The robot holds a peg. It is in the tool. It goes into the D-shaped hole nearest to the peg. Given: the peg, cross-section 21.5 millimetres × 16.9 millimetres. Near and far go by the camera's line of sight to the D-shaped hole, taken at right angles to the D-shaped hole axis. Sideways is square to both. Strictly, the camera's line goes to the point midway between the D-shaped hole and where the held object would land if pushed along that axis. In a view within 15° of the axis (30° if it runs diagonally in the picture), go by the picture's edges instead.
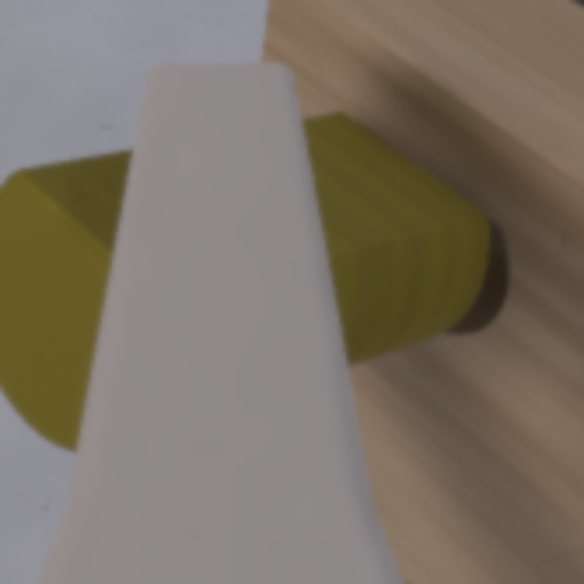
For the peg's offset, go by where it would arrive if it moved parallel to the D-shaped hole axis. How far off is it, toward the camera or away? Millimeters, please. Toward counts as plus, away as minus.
+2.2 mm
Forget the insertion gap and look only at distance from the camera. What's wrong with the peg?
Too close to the camera.
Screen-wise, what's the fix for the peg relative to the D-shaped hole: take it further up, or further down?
Take it further down on the screen.
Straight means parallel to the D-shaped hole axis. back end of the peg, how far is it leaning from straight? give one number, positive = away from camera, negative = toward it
-16°
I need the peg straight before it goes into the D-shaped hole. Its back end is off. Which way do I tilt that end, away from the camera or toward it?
Away from the camera.
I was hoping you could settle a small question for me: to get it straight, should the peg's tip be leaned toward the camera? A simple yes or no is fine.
Yes
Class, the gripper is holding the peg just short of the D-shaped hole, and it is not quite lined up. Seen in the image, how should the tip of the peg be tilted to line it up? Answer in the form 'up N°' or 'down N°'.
up 11°
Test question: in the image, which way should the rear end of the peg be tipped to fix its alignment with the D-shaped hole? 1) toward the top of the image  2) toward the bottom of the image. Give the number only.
2
